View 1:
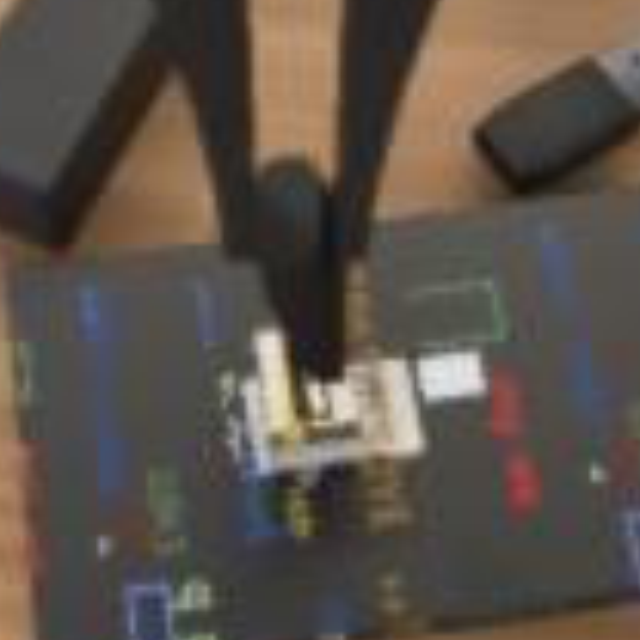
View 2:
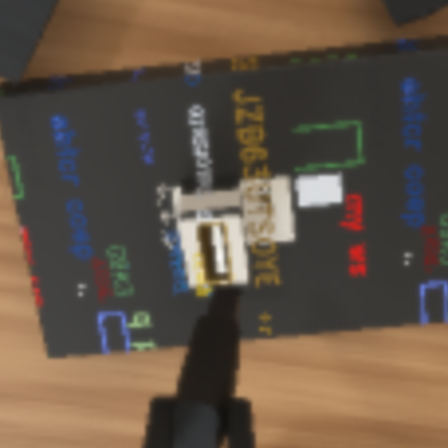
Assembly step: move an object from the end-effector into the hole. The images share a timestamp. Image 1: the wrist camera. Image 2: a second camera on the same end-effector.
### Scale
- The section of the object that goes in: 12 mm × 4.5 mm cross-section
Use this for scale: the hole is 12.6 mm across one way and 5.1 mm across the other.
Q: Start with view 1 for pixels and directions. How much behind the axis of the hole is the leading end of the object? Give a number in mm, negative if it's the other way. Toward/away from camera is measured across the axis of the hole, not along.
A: -2.3

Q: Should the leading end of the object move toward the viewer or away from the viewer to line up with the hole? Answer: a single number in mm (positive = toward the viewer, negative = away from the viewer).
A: -2.3

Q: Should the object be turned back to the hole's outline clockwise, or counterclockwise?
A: counterclockwise

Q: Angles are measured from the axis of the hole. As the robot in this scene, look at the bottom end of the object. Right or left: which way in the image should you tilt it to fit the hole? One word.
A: left

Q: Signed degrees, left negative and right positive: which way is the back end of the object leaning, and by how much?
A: -8°
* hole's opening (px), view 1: (306, 378)
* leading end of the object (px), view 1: (328, 339)
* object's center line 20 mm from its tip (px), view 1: (306, 269)
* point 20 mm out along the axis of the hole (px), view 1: (307, 314)
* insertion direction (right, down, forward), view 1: [0.00, 0.47, 0.88]
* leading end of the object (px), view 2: (227, 313)
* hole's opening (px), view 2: (214, 253)
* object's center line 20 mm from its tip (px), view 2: (209, 379)
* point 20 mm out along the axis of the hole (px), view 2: (213, 307)
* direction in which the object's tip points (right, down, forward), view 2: [0.14, -0.42, 0.89]
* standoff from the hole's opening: 17.8 mm
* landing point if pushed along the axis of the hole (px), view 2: (227, 264)
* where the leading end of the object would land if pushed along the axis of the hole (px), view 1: (325, 394)
